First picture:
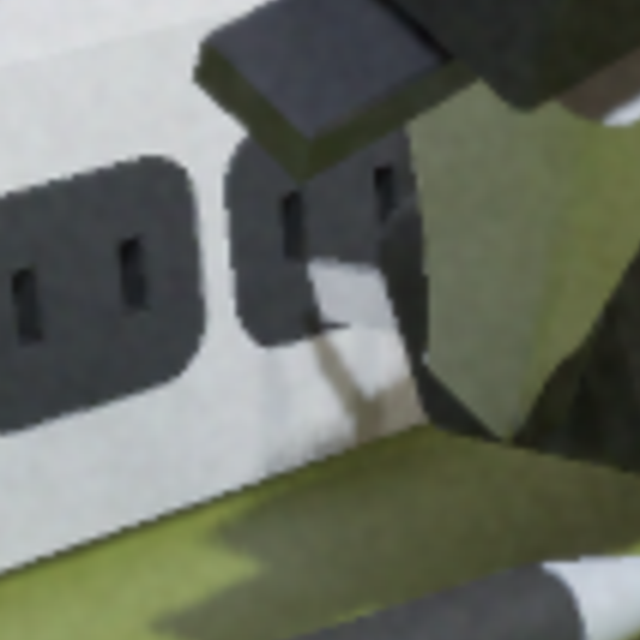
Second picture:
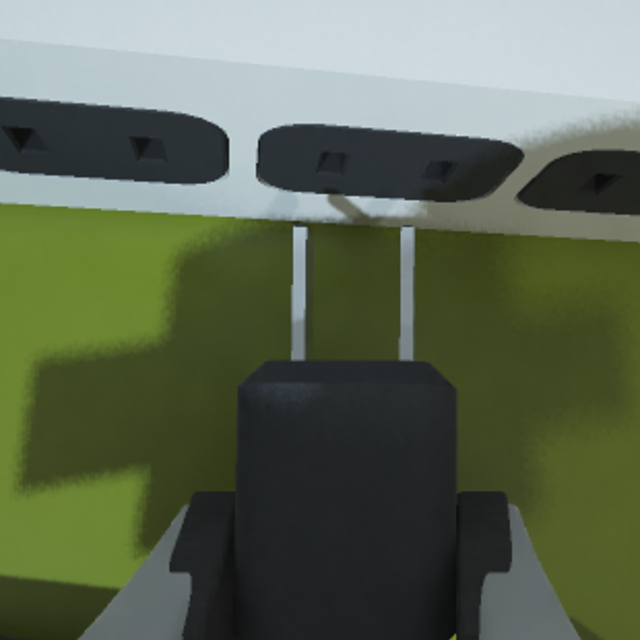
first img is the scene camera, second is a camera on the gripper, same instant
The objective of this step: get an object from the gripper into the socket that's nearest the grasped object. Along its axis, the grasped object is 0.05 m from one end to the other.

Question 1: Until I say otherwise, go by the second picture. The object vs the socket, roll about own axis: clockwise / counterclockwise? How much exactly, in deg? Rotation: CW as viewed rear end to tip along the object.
Counterclockwise, 13°
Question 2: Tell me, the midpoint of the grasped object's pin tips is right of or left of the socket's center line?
Left
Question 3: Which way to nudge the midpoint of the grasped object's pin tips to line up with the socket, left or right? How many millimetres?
Right, 3.6 mm
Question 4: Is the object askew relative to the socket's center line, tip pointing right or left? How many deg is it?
Right, 1°
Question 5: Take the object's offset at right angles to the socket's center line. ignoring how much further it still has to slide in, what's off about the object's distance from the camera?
it's too far
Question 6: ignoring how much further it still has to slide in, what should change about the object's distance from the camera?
make it closer
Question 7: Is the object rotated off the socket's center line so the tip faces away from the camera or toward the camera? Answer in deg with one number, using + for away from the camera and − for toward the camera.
1
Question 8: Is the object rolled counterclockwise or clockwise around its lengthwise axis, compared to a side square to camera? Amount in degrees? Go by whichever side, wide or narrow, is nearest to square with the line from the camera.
Counterclockwise, 6°
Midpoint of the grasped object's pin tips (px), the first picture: [364, 260]
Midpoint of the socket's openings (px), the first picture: [343, 216]
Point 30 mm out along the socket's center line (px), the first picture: [534, 252]
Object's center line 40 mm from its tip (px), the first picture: [625, 306]
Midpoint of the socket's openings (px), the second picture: [385, 168]
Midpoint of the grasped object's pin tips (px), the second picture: [356, 231]
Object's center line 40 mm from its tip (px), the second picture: [352, 562]
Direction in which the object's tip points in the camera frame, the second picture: [0.01, -1.00, 0.05]
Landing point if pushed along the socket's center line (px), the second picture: [356, 175]
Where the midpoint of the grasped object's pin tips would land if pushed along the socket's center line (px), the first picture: [322, 252]
